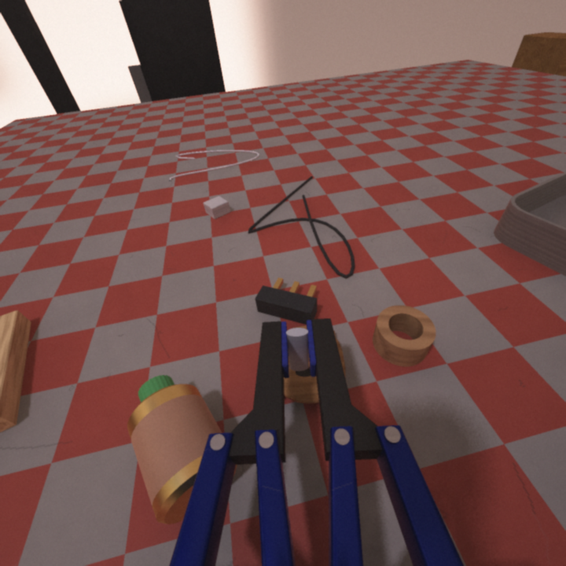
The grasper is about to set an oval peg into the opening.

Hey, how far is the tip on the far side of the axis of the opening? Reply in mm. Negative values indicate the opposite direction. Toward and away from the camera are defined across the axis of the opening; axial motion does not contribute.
-3.7
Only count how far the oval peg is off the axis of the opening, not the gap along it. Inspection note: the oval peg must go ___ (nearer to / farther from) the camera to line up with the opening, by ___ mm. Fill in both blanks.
Farther from, 3.7 mm
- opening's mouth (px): (305, 371)
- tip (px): (299, 367)
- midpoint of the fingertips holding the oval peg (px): (296, 327)
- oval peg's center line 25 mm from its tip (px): (297, 337)
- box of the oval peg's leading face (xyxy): [290, 363, 308, 371]
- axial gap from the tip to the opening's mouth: 11.4 mm
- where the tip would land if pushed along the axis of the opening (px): (300, 378)
